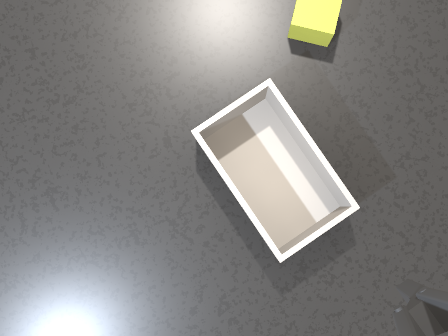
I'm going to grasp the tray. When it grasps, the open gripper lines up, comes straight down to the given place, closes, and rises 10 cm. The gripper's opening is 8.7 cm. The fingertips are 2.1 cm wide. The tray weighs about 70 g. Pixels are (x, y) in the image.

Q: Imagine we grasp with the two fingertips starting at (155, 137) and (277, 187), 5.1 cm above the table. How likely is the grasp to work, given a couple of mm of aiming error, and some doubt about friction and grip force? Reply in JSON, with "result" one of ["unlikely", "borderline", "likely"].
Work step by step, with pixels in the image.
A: Way in: clear.
Between the pads: nothing. They close 0.4 cm short of it.
Answer: {"result": "unlikely"}
